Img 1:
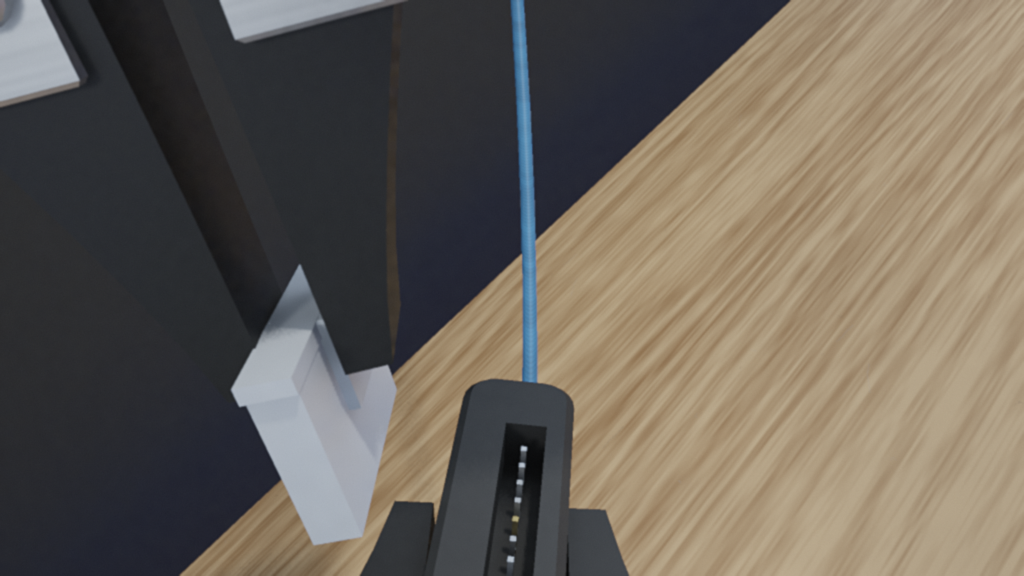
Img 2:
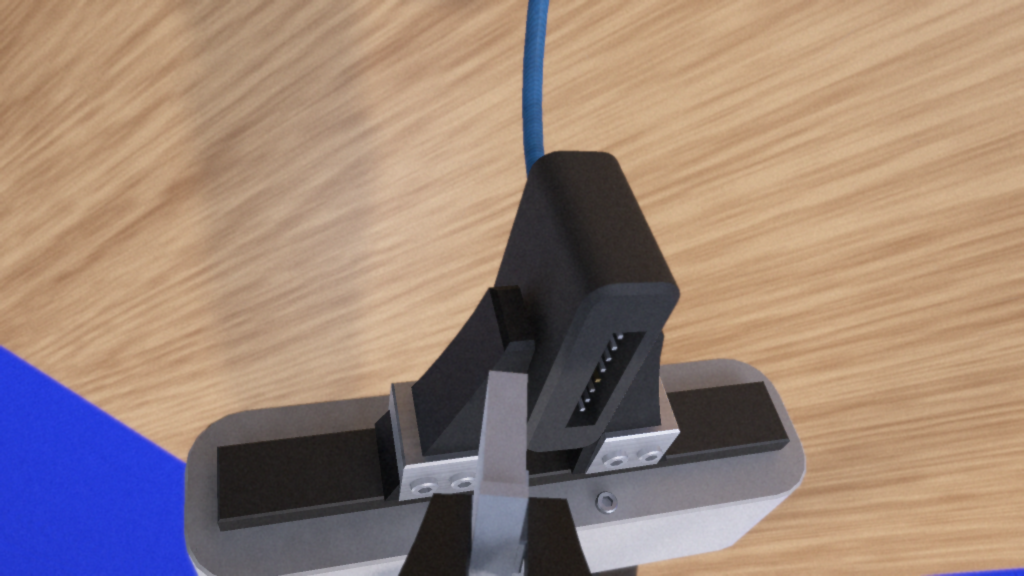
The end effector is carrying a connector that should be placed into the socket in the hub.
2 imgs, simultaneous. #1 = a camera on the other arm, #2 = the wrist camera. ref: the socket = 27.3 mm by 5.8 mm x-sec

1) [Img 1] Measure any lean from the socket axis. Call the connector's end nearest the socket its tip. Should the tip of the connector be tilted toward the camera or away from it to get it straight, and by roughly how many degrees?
Away from the camera, 9°
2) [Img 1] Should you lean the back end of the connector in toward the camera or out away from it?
toward
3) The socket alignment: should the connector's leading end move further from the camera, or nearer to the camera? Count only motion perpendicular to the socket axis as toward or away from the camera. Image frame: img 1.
nearer
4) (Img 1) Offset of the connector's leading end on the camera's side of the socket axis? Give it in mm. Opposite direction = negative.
-2.1
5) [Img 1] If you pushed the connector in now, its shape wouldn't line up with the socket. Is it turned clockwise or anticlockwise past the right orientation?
It's turned anticlockwise past it.
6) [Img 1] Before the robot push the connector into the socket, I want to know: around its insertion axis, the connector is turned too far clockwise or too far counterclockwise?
Too far counterclockwise
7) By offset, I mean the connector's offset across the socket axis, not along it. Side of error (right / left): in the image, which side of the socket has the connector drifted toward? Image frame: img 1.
Left
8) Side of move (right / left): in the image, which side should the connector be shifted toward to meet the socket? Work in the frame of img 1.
Right
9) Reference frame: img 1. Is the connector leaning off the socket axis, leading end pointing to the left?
no
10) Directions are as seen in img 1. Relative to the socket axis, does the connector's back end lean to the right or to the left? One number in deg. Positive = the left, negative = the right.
+15
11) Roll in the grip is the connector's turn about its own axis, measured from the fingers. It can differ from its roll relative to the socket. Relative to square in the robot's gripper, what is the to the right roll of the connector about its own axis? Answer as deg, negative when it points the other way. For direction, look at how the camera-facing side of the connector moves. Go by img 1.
-4
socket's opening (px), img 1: [517, 501]
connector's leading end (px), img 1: [360, 459]
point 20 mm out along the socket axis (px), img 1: [525, 384]
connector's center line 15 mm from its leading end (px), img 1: [319, 359]
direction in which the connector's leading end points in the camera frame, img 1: [0.23, 0.86, 0.46]
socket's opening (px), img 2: [603, 382]
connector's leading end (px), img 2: [499, 429]
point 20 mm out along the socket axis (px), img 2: [643, 491]
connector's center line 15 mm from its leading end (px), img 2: [495, 513]
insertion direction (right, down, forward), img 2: [-0.23, -0.75, 0.62]
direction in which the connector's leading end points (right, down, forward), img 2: [0.03, -0.66, 0.75]
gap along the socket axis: 6.3 mm
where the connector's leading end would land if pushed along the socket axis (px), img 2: [490, 395]
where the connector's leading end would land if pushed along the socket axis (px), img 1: [364, 493]
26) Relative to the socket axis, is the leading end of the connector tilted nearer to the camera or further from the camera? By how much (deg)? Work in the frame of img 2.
12 deg further
